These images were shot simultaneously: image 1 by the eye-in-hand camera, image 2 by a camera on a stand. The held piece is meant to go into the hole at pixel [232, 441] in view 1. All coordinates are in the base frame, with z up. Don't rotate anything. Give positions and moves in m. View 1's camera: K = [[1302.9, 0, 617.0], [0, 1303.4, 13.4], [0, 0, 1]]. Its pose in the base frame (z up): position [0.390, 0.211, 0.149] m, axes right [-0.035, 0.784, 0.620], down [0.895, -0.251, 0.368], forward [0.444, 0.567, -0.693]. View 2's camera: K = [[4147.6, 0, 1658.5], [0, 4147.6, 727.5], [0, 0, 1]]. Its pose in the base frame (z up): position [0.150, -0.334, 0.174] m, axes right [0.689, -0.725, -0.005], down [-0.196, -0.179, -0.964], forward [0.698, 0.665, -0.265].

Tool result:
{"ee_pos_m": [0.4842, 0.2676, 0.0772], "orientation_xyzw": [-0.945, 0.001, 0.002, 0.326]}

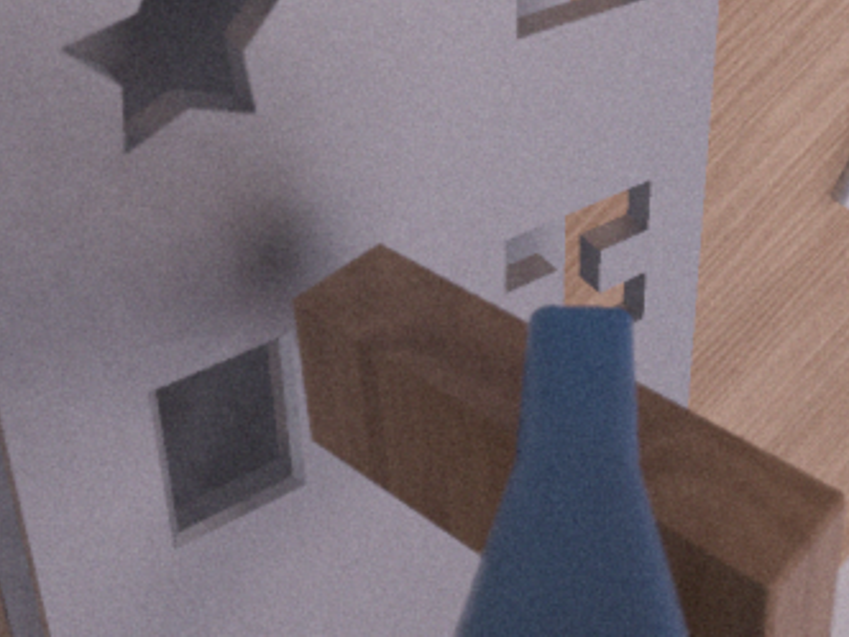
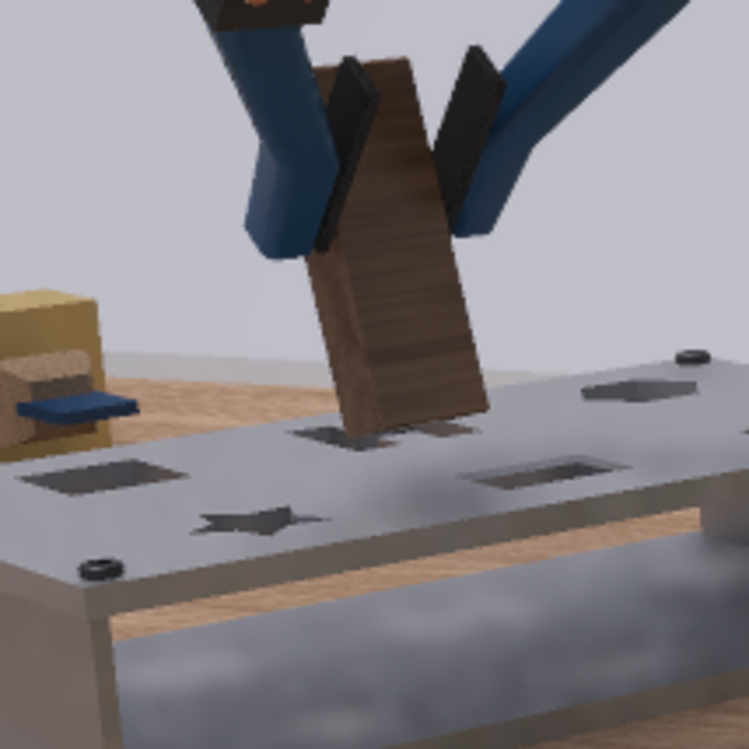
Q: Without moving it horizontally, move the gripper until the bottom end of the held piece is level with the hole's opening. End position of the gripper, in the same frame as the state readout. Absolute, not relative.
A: [0.4842, 0.2676, 0.0686]
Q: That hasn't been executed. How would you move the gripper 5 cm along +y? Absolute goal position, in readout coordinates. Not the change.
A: [0.4842, 0.3176, 0.0772]
